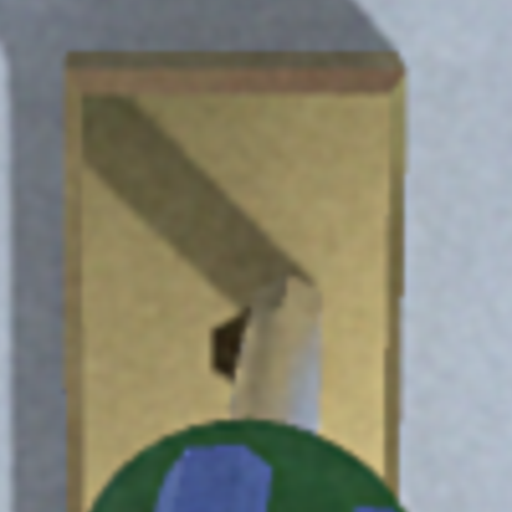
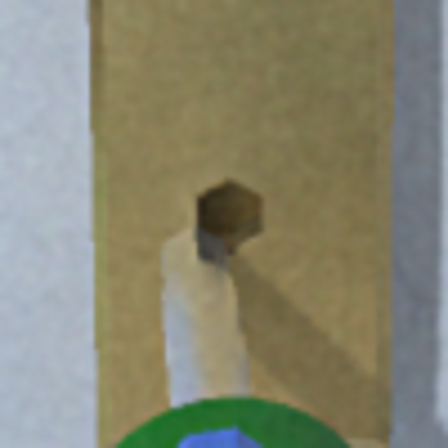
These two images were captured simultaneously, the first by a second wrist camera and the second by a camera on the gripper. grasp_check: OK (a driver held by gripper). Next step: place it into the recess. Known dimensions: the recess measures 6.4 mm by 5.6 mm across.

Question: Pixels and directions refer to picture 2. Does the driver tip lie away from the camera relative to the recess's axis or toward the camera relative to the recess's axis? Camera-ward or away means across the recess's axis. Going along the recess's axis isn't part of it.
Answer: Away
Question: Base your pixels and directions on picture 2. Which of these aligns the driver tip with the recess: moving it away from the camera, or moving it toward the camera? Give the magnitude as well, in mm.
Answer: Toward, 4.1 mm
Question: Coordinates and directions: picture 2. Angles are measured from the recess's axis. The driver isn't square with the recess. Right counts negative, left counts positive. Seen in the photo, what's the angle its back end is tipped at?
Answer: -6.3°
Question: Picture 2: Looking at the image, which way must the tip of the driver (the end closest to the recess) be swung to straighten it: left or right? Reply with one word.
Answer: right
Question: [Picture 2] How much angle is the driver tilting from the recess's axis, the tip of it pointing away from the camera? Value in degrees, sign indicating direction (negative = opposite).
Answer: -1.7
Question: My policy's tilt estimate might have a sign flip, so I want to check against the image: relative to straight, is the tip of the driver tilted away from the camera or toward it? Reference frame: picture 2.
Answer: The tip is tilted toward the camera.
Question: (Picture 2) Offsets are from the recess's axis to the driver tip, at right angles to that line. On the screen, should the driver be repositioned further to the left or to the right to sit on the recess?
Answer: It should be repositioned further to the right.
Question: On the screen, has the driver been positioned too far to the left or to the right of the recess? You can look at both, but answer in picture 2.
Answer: It has been positioned too far to the left.
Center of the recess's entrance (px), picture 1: (248, 350)
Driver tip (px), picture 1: (288, 309)
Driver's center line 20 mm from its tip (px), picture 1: (277, 391)
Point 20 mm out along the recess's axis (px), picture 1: (261, 452)
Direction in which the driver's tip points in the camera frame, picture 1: [0.10, -0.12, 0.99]
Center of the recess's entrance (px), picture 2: (229, 216)
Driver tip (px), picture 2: (194, 256)
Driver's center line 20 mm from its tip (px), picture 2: (204, 340)
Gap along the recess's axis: 0.5 mm
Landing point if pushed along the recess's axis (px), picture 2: (194, 255)
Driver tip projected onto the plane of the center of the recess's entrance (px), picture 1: (288, 307)
